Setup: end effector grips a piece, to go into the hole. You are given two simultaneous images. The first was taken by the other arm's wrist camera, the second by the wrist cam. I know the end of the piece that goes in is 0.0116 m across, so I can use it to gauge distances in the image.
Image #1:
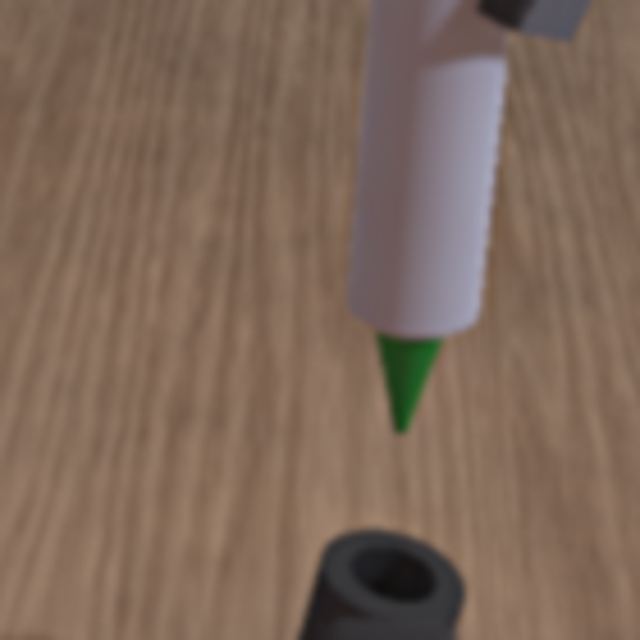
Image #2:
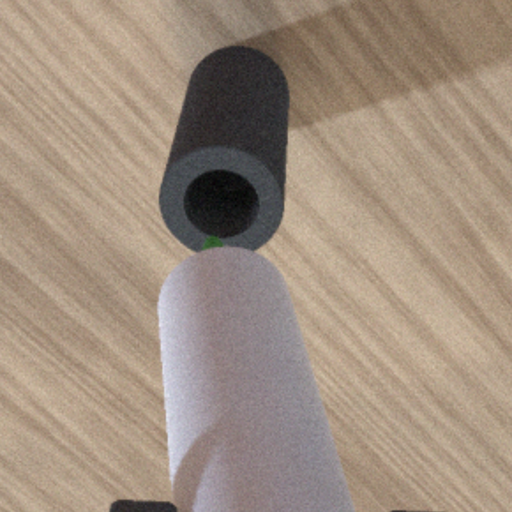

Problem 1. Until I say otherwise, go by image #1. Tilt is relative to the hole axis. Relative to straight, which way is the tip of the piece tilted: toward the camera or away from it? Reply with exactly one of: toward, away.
toward

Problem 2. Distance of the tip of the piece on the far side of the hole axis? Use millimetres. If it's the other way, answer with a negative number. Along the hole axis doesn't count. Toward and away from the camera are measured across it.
-7

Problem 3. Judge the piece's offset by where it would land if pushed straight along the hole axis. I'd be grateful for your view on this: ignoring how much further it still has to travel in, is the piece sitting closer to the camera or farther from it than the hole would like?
closer

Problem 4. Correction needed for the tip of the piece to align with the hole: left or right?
right

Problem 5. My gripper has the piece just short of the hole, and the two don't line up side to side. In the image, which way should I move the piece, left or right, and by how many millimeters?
Right, 5 mm

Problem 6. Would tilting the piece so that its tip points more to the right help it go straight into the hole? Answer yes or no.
no

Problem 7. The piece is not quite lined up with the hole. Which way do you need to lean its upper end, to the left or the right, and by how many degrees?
To the right, 10°
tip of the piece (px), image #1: [400, 430]
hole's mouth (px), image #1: [393, 573]
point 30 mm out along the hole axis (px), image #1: [441, 418]
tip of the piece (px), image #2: [212, 242]
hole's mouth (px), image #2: [221, 204]
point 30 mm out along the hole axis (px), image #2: [208, 288]
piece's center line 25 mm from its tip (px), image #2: [227, 322]
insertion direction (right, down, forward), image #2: [0.04, -0.58, 0.81]
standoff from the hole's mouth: 30 mm
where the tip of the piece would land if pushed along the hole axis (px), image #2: [225, 161]
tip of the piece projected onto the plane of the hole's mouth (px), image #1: [353, 588]
